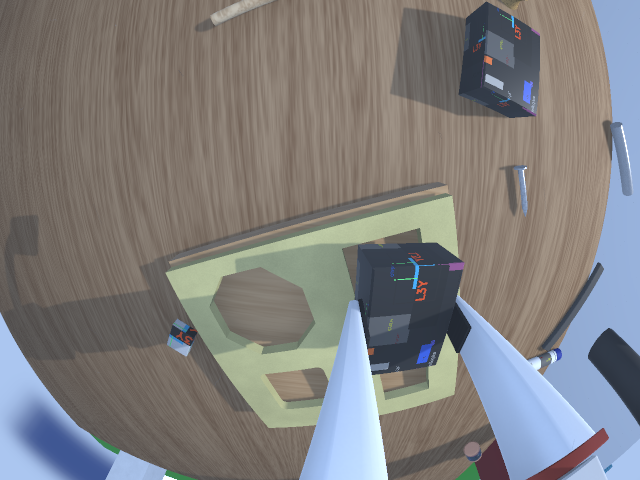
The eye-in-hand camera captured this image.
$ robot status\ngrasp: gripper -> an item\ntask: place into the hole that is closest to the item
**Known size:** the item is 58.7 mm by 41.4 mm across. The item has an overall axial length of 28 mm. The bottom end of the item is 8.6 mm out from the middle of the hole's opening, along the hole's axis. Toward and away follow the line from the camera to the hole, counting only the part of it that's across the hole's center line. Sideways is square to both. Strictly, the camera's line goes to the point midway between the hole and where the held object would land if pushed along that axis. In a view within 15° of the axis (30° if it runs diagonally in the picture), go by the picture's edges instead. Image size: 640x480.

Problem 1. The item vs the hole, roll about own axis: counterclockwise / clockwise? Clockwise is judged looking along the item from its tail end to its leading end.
clockwise
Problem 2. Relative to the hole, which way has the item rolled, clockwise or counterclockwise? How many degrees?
clockwise, 16°
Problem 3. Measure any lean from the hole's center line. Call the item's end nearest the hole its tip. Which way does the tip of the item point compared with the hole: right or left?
Left
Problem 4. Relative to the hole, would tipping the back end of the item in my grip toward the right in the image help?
No
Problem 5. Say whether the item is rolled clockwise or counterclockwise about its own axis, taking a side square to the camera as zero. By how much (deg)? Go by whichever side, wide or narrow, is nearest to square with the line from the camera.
clockwise, 34°
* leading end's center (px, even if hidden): [392, 295]
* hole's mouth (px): [391, 286]
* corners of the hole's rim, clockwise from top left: [341, 248], [420, 227], [430, 316], [364, 334]
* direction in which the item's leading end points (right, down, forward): [-0.06, -0.31, 0.95]
